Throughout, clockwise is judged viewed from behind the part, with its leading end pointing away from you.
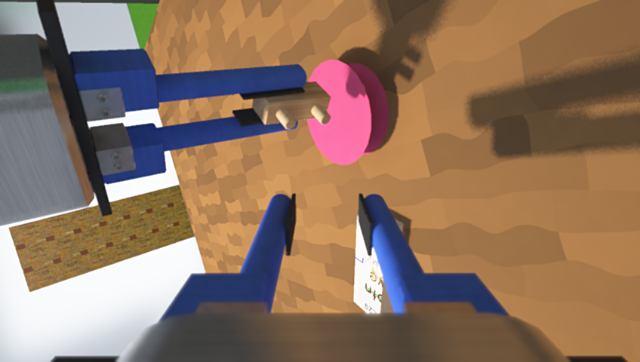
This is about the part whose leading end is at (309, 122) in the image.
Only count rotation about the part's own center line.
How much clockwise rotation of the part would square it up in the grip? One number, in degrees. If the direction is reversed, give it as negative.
+2
